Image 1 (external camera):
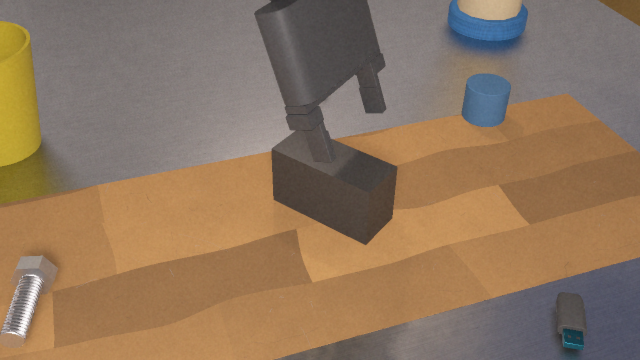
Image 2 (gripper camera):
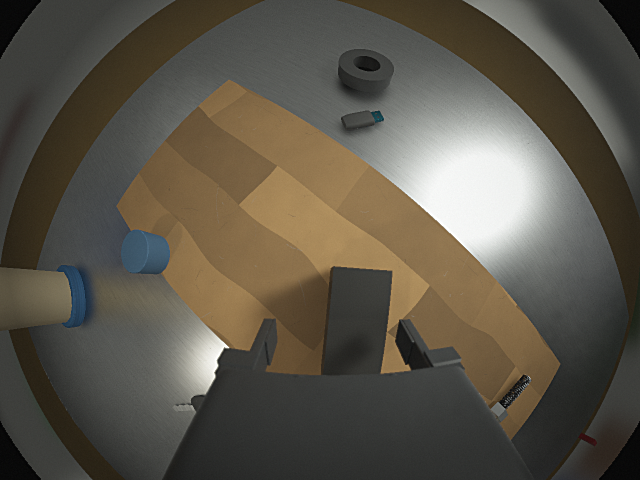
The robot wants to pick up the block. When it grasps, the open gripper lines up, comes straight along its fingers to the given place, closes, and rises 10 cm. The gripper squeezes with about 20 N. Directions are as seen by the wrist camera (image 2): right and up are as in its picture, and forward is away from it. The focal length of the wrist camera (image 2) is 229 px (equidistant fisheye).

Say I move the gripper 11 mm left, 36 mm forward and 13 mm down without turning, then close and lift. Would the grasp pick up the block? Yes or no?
No
